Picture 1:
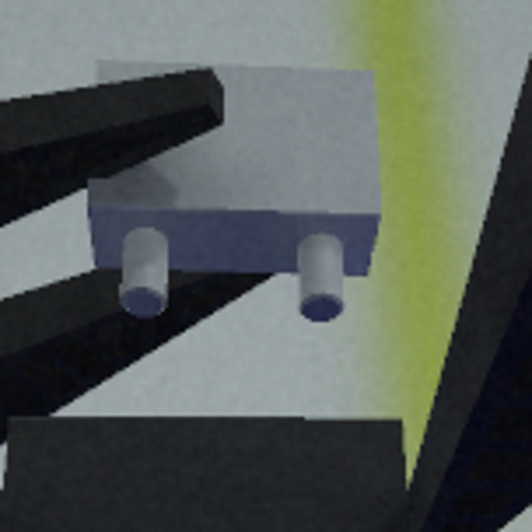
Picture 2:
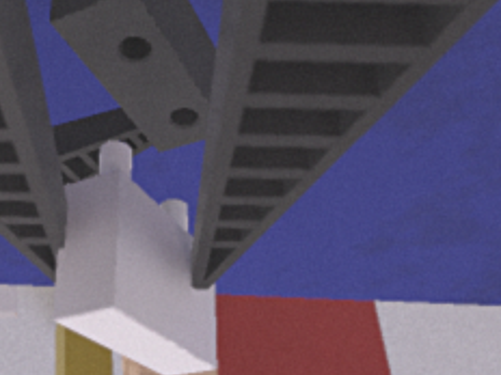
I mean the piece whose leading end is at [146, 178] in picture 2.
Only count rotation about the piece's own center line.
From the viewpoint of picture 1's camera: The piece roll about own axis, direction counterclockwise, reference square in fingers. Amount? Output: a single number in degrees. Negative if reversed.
-30
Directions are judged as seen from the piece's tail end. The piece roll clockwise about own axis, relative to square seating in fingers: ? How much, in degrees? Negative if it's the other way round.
-30
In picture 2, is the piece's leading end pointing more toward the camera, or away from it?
Away
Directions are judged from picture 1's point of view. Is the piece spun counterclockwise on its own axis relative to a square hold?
No
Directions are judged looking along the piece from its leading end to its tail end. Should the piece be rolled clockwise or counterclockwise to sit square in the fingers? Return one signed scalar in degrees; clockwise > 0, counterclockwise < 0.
-30
